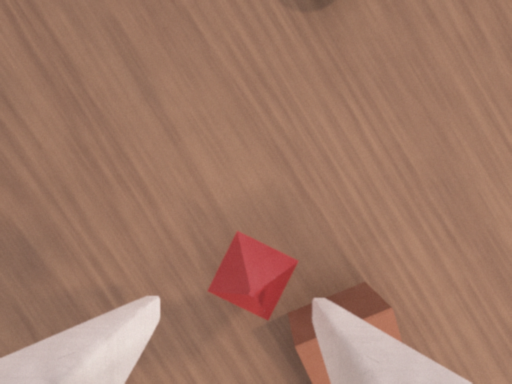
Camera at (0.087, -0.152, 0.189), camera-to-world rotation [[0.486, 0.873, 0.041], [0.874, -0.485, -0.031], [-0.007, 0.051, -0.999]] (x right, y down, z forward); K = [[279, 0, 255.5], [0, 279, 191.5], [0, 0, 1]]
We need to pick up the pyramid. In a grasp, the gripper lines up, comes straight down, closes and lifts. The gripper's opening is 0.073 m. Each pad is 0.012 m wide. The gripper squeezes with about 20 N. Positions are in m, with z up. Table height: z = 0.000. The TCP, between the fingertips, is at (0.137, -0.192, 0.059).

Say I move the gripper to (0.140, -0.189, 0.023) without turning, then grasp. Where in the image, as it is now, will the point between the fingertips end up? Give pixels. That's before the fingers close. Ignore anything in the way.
(247, 282)

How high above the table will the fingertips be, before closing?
0.023 m

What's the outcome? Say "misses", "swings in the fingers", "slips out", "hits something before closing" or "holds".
slips out

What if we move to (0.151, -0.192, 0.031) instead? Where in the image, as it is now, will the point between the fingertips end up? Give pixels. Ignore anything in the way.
(251, 307)

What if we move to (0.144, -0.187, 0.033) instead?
(252, 294)

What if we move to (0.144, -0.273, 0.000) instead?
(145, 333)
